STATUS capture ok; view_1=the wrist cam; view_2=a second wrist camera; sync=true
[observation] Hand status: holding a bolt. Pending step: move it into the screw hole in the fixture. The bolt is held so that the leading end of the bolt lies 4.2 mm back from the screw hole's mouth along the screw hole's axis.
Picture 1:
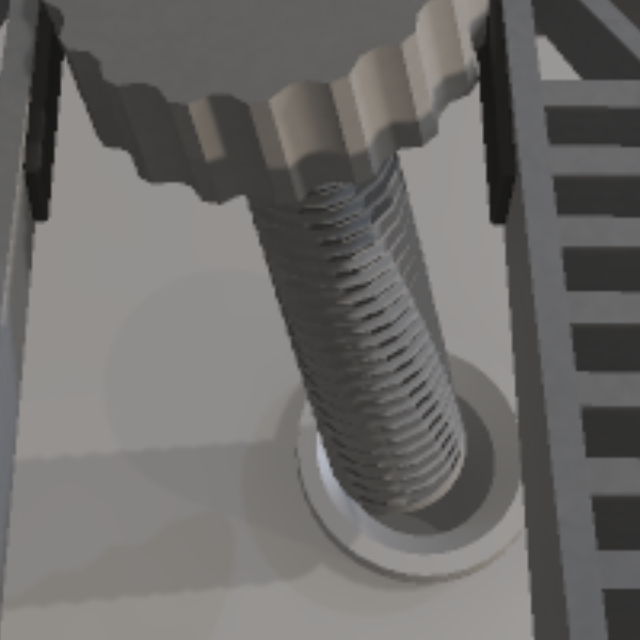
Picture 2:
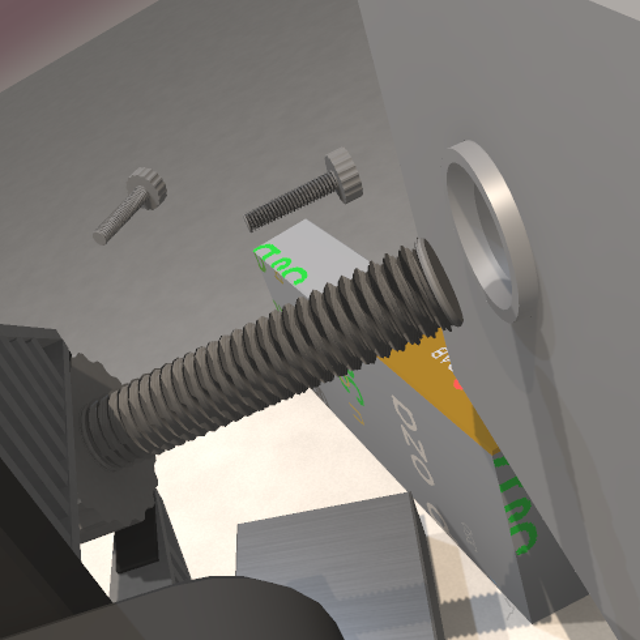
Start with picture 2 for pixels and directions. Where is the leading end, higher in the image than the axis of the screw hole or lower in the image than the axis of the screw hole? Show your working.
Leading end at [443, 280], screw hole at [477, 237]
Gap along the axis ≈ 4.2 mm
Pushed straight in, it lands at [488, 262]
Its miss has a component of 27.4 px down in the image
Scale that way ≈ 10.32 px/mm
Offset = 27.4 / 10.32 = 2.7 mm
=> lower
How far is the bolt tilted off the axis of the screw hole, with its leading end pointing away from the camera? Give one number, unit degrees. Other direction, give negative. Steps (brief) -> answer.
If it were straight, the bolt would be seen about 81° from end-on
It's seen about 96° from end-on
Its tail end leans 96 - 81 = 15° away from the camera, so its leading end points towards the camera
=> -15
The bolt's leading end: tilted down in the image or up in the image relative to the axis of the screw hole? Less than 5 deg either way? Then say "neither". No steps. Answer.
neither
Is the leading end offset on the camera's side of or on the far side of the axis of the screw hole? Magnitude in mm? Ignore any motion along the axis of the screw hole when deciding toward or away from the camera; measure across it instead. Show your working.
Picture 2: leading end at [443, 280], screw hole at [477, 237]
Picture 1: leading end at [398, 451], screw hole at [419, 447]
Let g be the gap along the axis, d the offset away from picture 2's camera, and s the offset downward in picture 2
s ≈ 2.7 mm
In picture 2 it looks 4.0 mm out along the axis: 0.98 g + 0.21 d = 4.0
In picture 1 it looks -1.4 mm across the axis (right is positive): -0.72 d - 0.7 s = -1.4
Solving: g = 4.2 mm, d = -0.7 mm
=> camera's side, 0.7 mm
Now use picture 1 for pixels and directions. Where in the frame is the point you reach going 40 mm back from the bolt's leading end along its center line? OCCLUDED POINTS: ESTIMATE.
[294, 74]
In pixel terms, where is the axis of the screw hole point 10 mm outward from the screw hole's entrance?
[429, 392]
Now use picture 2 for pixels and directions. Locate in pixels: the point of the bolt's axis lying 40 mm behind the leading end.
[124, 427]
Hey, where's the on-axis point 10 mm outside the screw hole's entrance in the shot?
[375, 279]
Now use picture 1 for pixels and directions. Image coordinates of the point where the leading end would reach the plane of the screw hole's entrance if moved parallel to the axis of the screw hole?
[395, 473]
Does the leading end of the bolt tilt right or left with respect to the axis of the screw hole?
right
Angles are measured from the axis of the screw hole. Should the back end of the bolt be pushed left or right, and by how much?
Right, 13°
